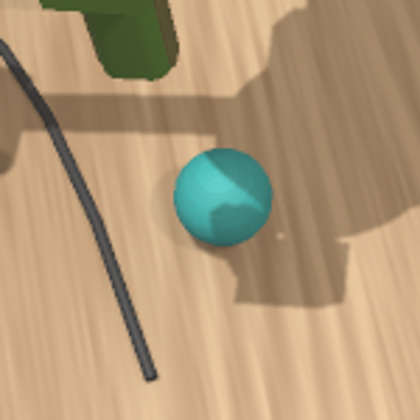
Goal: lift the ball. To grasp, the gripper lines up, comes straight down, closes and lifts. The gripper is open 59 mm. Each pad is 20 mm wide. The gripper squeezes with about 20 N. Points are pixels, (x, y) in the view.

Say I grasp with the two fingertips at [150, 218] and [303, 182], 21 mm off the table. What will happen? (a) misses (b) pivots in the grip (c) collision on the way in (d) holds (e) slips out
d
